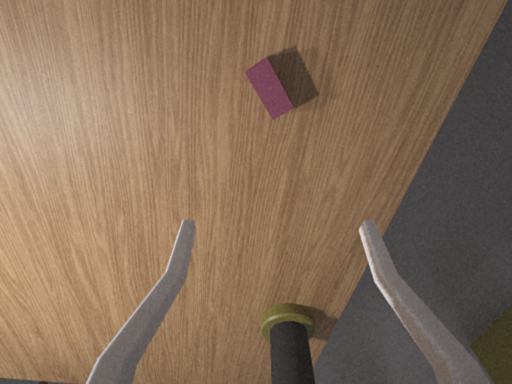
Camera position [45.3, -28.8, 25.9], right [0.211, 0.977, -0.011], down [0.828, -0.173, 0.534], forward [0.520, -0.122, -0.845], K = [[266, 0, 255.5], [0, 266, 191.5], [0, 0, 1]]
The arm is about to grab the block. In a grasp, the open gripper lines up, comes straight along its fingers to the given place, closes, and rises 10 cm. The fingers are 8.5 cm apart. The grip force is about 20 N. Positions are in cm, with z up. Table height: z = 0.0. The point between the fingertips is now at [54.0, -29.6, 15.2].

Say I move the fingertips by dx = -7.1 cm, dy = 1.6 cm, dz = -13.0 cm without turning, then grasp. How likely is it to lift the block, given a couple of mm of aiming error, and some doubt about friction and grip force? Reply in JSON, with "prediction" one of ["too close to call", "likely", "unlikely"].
{"prediction": "unlikely"}
